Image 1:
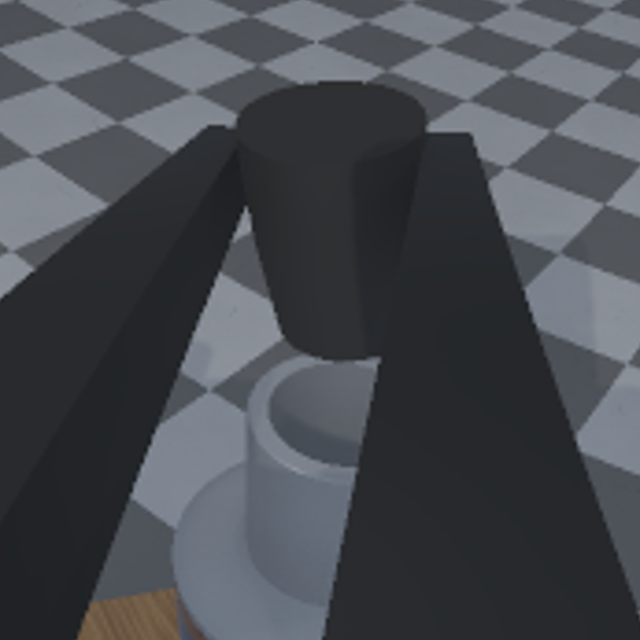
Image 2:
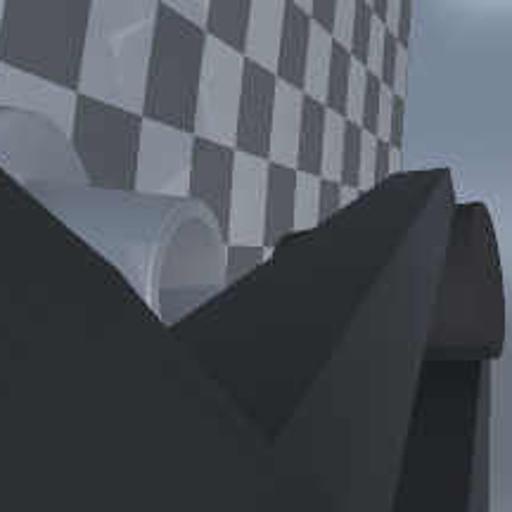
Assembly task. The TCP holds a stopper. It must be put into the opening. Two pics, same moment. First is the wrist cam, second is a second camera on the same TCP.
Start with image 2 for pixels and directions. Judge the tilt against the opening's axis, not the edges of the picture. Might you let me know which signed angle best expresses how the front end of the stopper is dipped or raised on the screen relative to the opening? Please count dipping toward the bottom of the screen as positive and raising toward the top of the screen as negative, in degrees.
+8°

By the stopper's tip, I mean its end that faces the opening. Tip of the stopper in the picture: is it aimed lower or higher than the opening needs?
lower

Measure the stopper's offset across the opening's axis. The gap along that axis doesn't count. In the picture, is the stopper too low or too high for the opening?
It's too high in the picture.

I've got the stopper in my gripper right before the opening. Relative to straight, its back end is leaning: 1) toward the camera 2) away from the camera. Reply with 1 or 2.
1

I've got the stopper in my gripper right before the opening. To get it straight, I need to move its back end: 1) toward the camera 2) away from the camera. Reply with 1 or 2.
2

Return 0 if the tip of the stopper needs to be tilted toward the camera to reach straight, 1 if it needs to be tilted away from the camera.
0
